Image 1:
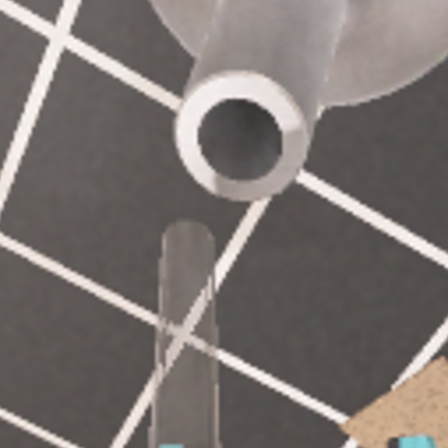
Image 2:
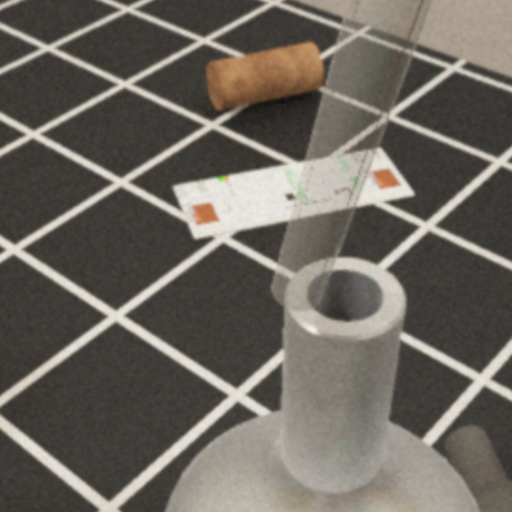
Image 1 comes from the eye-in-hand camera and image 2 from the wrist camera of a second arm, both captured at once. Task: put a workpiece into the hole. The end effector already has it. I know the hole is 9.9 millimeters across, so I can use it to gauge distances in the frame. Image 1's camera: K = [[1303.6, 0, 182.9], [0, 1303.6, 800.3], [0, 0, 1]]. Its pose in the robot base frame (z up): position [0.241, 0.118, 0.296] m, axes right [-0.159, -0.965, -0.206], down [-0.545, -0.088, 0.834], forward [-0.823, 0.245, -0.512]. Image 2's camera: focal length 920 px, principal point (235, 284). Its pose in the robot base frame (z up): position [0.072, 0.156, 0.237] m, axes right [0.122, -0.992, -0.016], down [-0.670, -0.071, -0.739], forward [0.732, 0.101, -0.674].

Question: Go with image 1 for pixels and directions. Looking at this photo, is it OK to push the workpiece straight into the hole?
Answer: Not yet. Tilt the workpiece's back end 10 degrees to the left and 5 degrees away from the viewer, pivoting on its leading end. Move the workpiece 2.0 mm to the right and 9.7 mm toward the viewer. Then push it straight in.
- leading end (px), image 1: (188, 243)
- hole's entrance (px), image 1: (240, 140)
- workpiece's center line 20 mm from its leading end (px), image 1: (186, 353)
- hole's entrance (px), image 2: (345, 294)
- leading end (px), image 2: (296, 292)
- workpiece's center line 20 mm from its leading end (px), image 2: (340, 154)
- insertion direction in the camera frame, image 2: [0.02, 0.74, 0.67]
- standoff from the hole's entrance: 7.1 mm
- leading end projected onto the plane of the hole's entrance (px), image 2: (294, 335)
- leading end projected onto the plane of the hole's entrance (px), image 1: (200, 206)
